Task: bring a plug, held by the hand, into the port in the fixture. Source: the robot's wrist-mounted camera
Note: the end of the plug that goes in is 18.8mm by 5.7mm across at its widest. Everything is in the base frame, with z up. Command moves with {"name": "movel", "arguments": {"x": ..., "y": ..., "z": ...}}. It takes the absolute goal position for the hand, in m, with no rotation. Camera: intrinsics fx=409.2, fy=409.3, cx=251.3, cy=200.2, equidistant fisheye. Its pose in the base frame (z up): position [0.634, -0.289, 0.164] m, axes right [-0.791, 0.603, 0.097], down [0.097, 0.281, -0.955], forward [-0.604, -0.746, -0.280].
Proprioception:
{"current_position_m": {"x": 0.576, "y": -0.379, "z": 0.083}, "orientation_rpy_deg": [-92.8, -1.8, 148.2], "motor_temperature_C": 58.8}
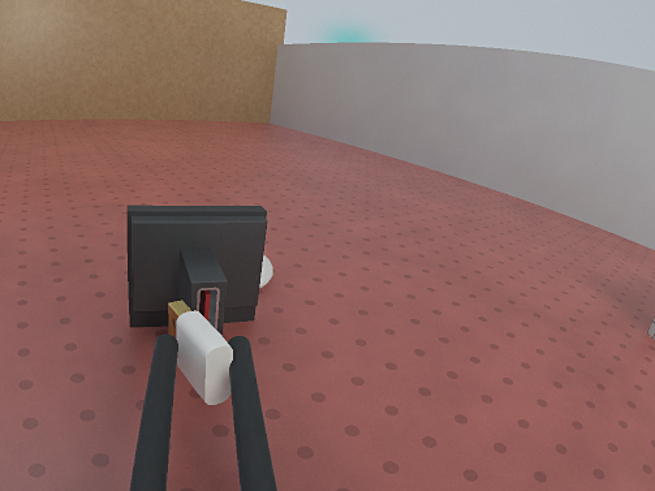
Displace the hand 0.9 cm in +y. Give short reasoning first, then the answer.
Now at {"x": 0.576, "y": -0.379, "z": 0.083}
Move by {"x": 0.000, "y": 0.009, "z": 0.000}
x: 0.576 + 0.000 = 0.576
y: -0.379 + 0.009 = -0.370
z: 0.083 + 0.000 = 0.083
So: {"name": "movel", "arguments": {"x": 0.576, "y": -0.370, "z": 0.083}}
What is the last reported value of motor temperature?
58.8 C
